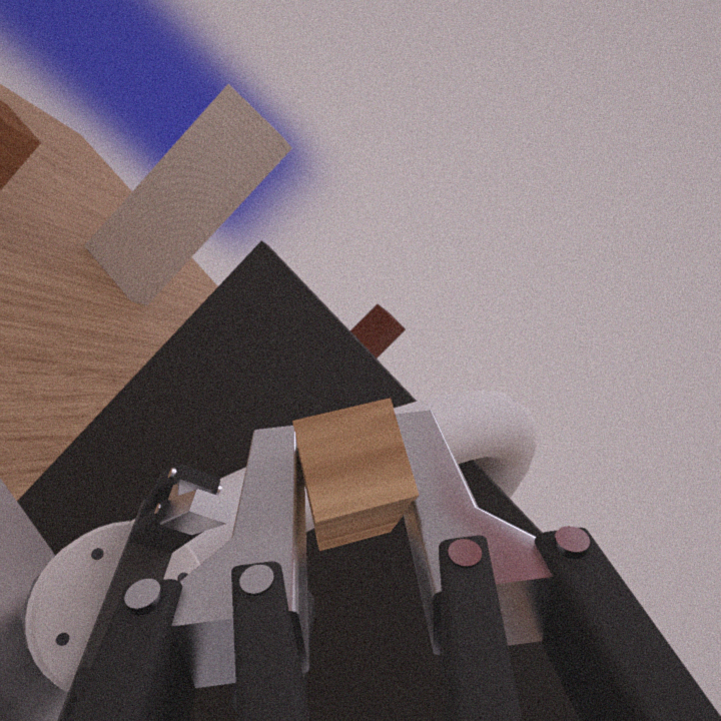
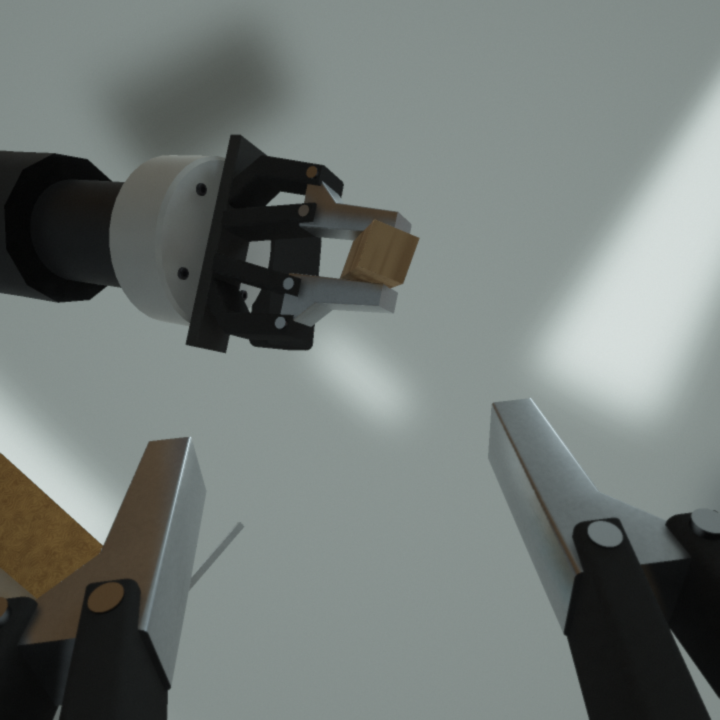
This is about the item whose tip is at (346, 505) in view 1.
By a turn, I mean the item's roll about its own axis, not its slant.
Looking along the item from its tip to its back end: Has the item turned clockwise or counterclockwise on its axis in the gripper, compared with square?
clockwise
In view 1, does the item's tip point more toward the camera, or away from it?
away
